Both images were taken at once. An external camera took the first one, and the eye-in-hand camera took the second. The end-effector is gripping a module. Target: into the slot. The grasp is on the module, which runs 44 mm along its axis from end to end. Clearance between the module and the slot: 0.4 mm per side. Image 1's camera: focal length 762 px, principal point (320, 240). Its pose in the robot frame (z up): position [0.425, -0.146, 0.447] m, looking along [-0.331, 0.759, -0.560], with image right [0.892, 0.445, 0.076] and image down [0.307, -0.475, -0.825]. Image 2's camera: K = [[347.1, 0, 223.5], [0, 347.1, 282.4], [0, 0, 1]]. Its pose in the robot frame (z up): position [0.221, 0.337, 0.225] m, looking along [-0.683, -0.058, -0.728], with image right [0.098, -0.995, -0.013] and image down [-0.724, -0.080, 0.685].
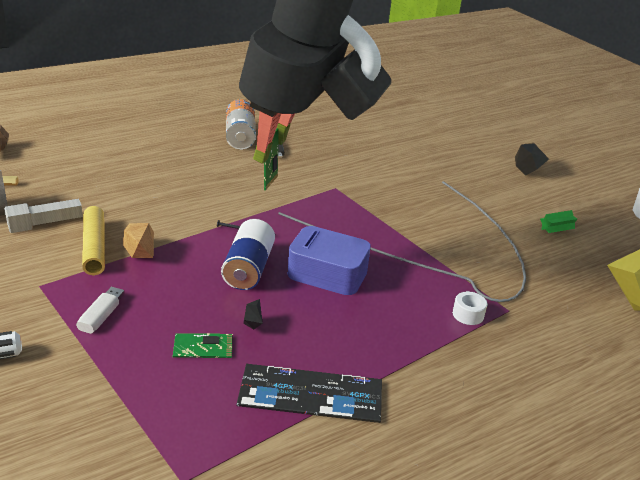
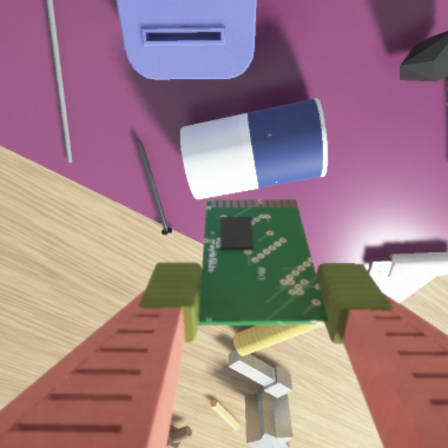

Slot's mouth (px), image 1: (311, 238)
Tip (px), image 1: (271, 183)
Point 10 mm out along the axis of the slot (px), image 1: (312, 228)
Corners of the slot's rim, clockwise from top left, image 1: (315, 230), (317, 231), (307, 246), (304, 245)
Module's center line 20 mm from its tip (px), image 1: (271, 161)
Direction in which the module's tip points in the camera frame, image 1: [-0.04, 0.83, 0.56]
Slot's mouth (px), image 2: (183, 36)
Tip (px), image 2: (251, 201)
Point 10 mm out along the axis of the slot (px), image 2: (180, 41)
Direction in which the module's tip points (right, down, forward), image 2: [0.00, -0.71, 0.70]
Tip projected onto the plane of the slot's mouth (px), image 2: (244, 128)
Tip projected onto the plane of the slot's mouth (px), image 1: (268, 242)
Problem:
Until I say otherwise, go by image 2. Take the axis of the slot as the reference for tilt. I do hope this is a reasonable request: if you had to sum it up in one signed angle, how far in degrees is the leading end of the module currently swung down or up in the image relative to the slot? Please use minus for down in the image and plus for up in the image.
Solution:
+1.9°
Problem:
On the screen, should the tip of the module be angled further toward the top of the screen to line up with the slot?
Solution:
No
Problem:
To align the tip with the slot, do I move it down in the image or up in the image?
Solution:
Up
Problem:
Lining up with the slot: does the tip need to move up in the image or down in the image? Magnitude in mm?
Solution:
30.5 mm up
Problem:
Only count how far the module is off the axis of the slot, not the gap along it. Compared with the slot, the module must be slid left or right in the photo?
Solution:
Left
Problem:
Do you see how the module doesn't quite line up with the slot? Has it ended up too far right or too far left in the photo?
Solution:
It's ended up too far right.
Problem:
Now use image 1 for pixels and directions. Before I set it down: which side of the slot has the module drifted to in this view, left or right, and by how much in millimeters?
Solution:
Left, 36.5 millimeters
